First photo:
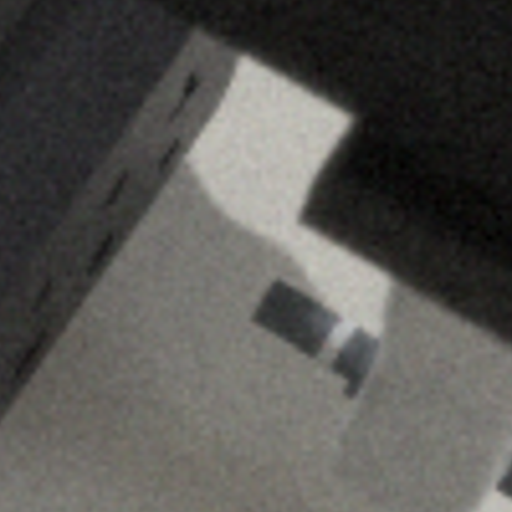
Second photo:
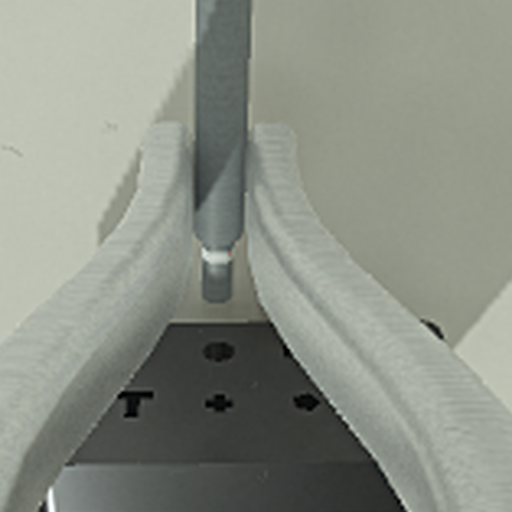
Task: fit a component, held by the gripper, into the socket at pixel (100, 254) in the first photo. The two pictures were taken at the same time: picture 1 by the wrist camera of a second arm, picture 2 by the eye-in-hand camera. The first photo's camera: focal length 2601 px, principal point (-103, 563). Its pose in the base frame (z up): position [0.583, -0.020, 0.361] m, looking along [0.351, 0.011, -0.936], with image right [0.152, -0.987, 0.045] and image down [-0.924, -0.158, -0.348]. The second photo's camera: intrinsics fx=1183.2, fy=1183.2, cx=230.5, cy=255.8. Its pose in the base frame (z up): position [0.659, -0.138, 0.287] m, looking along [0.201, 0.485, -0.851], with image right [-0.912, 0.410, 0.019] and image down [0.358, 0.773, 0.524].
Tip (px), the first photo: (264, 299)
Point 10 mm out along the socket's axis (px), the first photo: (186, 305)
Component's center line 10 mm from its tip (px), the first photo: (354, 354)
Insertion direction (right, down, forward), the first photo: [-0.84, -0.52, 0.15]
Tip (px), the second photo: (216, 295)
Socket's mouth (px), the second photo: (218, 351)
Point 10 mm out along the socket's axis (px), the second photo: (218, 301)
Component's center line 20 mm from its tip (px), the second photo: (219, 177)
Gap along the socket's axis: 17.1 mm
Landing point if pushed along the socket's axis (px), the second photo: (217, 385)
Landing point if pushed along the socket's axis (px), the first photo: (112, 209)
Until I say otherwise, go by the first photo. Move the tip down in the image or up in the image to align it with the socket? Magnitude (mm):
4.4 mm down
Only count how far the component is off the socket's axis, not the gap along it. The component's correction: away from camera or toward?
Away from the camera.
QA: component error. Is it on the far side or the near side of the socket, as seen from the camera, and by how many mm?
Near side, 7.9 mm
